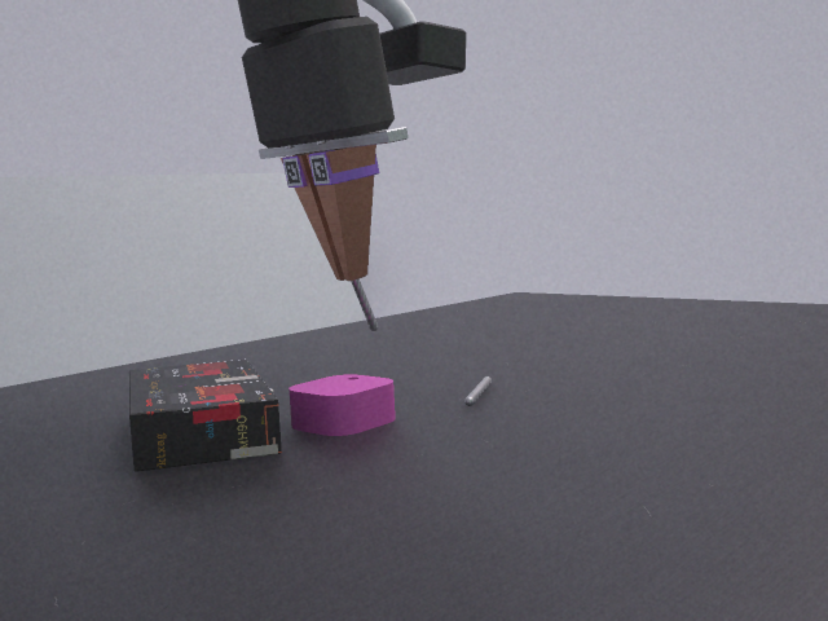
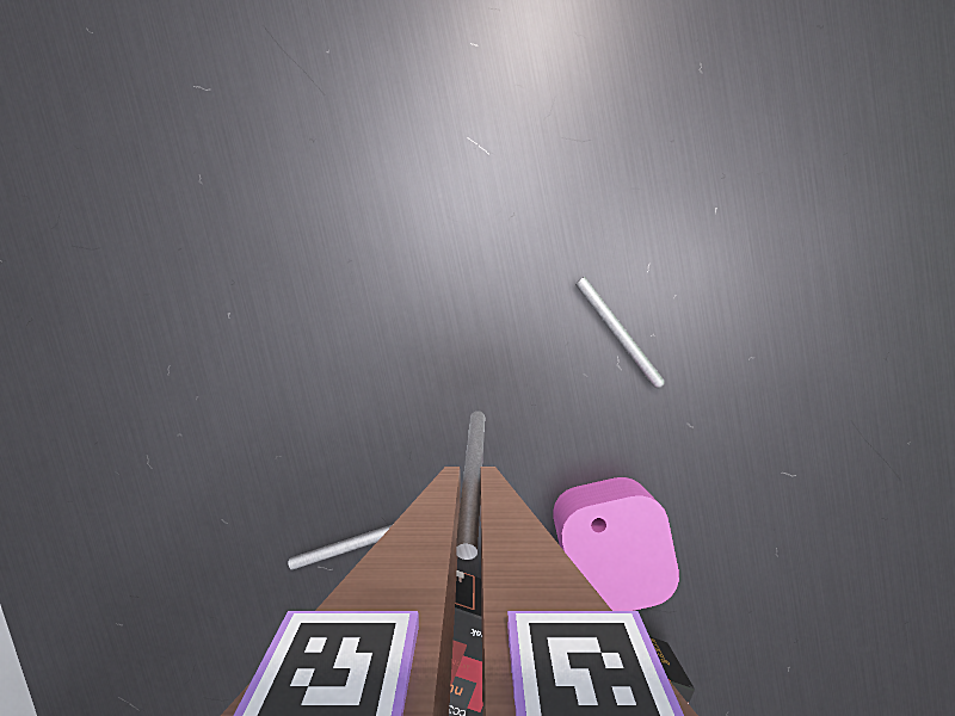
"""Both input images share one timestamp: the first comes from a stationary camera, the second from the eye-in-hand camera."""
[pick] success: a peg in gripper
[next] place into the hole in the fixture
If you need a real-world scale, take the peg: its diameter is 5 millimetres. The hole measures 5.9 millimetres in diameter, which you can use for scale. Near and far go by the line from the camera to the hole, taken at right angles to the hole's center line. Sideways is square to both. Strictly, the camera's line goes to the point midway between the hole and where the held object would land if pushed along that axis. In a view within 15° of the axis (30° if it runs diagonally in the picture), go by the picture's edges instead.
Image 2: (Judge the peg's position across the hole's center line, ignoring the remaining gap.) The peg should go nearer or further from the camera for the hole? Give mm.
Further, 60.6 mm.
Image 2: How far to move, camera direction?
60.6 mm away from the camera.
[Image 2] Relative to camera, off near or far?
Near
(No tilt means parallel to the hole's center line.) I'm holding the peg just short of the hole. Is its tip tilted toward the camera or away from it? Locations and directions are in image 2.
Toward the camera.
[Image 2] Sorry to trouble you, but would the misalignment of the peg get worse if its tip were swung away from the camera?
No
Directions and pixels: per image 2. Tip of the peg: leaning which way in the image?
Right
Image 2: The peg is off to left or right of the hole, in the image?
Left
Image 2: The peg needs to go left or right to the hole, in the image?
Right
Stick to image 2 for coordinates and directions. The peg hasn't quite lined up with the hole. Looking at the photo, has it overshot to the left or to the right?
It has overshot to the left.
